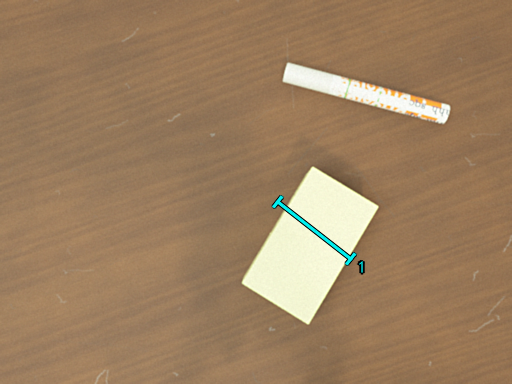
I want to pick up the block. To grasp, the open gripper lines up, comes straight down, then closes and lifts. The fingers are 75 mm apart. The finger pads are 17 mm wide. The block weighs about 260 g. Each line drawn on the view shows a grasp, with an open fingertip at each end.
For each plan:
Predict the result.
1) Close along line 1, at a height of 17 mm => It's held firmly, and lifts cleanly.
